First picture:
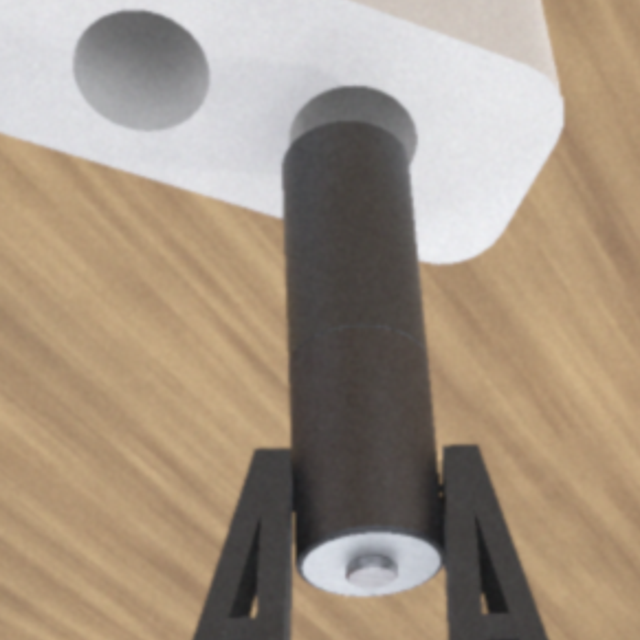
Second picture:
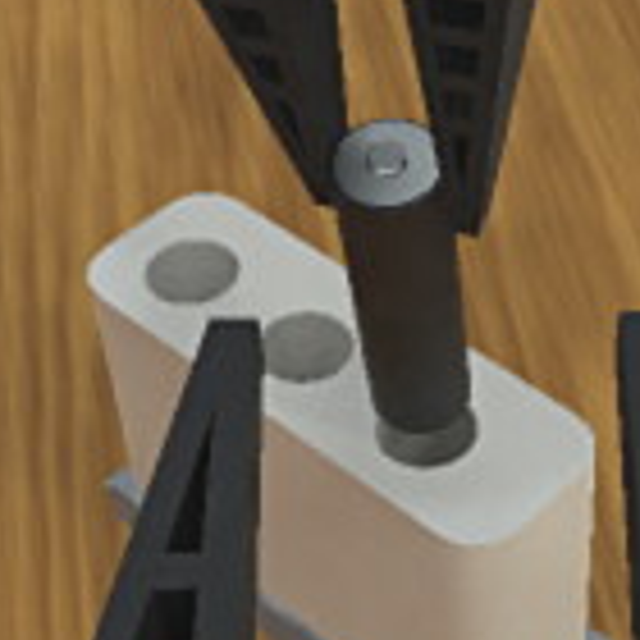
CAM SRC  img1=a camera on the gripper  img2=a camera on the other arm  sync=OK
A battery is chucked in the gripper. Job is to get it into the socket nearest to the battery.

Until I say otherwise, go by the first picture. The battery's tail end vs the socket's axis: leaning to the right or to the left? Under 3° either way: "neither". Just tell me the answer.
neither
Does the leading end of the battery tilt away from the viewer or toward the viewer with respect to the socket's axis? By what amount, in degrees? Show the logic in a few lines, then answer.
If it were straight, the battery would be seen about 36° from end-on
It's seen about 46° from end-on
Its tail end leans 46 - 36 = 10° away from the viewer, so its leading end points toward the viewer
=> Toward, 10°
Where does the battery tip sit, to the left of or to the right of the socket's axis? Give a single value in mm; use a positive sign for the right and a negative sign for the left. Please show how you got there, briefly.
Leading end at (345, 165), socket at (353, 142)
Gap along the axis ≈ 6.0 mm
Pushed straight in, it lands at (344, 134)
Its miss has a component of 8.4 px to the left
Scale that way ≈ 8.72 px/mm
Offset = 8.4 / 8.72 = 1.0 mm
=> -1.0
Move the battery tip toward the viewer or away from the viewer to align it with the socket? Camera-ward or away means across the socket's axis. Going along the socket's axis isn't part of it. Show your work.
The first picture: leading end at (345, 165), socket at (353, 142)
The second picture: leading end at (421, 392), socket at (426, 428)
Let g be the gap along the axis, d the offset away from the first picture's camera, and s the offset to the right in the first picture
s ≈ -1.0 mm
In the first picture it looks 2.5 mm out along the axis: 0.57 g + 0.82 d = 2.5
In the second picture it looks 5.1 mm out along the axis: 0.67 g - 0.69 d - 0.27 s = 5.1
Solving: g = 6.0 mm, d = -1.1 mm
=> Away
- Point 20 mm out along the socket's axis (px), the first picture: (357, 255)
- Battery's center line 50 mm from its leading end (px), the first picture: (371, 565)
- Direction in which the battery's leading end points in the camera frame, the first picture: [-0.06, -0.88, 0.47]
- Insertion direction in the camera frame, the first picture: [-0.03, -0.78, 0.63]
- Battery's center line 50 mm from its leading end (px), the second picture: (387, 162)
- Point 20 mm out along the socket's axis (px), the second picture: (421, 329)
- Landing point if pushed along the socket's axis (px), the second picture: (422, 421)
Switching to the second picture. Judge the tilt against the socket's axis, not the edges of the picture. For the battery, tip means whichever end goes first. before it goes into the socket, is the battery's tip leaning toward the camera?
no
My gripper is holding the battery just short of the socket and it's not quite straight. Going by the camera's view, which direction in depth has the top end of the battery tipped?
Toward the camera
